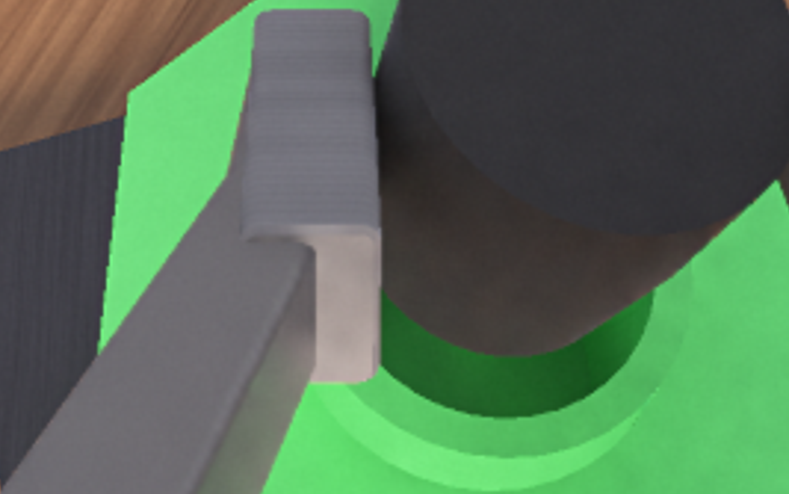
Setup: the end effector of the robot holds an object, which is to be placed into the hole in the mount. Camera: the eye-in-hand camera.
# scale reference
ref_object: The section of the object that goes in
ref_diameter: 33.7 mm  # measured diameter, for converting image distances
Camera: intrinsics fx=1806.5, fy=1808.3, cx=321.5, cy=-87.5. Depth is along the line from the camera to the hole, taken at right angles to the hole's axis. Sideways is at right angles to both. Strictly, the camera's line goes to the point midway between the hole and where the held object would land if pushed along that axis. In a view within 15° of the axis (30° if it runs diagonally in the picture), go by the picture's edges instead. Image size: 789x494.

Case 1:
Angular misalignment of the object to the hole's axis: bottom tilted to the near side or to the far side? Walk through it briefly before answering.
Bottom at (493, 218)
30 mm back along its center line: (586, 71)
If it were straight, that would be at (545, 76)
The difference has a component of 20.1 px to the far side
At about 9.96 px/mm, that's 20.1 / 9.96 = 2.0 mm
Its top leans asin(2.0 / 30) = 4° that way, so its bottom points to the near side
So: Near side

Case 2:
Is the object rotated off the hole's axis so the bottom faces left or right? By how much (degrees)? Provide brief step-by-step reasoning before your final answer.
Bottom at (493, 218)
30 mm back along its center line: (586, 71)
If it were straight, that would be at (545, 76)
The difference has a component of 37.5 px right
At about 11.7 px/mm, that's 37.5 / 11.7 = 3.2 mm
Its top leans asin(3.2 / 30) = 6° that way, so its bottom points left
So: Left, 6°

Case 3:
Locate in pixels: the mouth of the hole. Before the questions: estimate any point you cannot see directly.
(493, 257)

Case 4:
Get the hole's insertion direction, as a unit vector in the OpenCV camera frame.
[-0.07, 0.55, 0.83]

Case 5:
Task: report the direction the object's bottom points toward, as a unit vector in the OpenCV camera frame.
[-0.19, 0.56, 0.81]

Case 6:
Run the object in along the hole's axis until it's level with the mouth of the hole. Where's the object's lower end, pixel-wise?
(480, 256)

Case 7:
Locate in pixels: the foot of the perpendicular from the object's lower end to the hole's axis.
(507, 219)

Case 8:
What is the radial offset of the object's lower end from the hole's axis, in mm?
1.4 mm
